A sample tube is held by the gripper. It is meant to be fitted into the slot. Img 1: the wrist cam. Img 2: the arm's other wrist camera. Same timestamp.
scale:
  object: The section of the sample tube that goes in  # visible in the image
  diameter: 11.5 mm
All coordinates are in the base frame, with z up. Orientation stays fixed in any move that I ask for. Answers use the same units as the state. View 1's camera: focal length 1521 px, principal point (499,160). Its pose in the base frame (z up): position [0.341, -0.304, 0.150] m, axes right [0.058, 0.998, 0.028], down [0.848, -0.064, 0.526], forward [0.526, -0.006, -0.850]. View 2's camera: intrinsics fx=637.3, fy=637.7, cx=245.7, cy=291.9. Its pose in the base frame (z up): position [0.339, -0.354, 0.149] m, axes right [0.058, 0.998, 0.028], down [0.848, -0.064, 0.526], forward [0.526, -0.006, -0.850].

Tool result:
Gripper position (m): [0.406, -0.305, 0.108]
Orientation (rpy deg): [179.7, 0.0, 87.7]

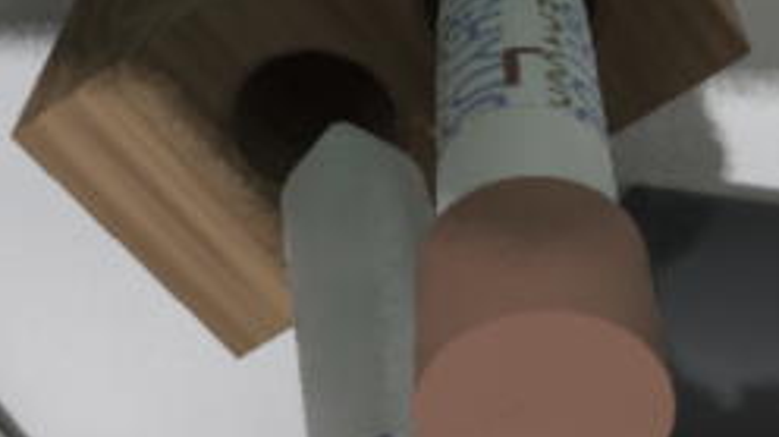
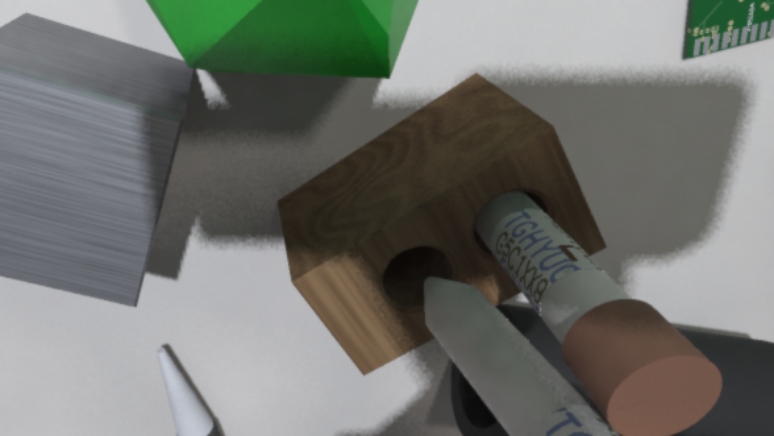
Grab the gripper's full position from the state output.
[0.406, -0.305, 0.108]
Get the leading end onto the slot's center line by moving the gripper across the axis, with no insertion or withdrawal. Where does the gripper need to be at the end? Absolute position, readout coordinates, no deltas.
[0.405, -0.307, 0.108]
